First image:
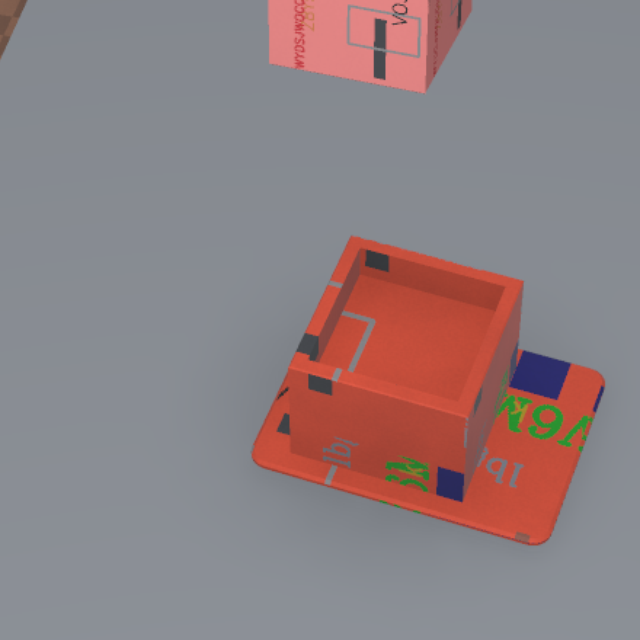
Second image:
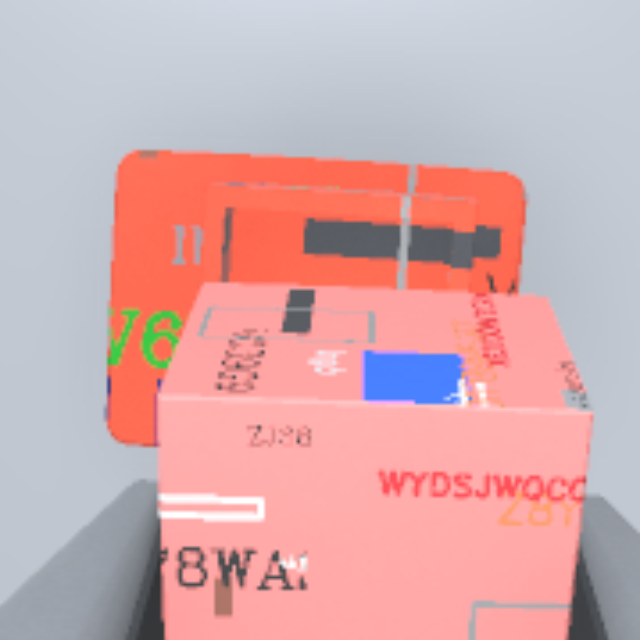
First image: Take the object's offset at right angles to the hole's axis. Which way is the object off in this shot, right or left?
It's off to the left.

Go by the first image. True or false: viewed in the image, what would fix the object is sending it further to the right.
True

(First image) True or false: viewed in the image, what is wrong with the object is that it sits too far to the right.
False

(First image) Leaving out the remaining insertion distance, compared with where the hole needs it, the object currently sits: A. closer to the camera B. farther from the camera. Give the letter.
B

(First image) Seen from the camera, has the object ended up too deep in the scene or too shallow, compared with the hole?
Too deep

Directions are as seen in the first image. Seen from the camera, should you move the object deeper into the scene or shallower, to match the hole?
Shallower

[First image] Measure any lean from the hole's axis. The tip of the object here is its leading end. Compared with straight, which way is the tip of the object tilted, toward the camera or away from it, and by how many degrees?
Toward the camera, 11°

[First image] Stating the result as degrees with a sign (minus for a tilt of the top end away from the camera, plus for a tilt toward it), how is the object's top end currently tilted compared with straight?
-11°
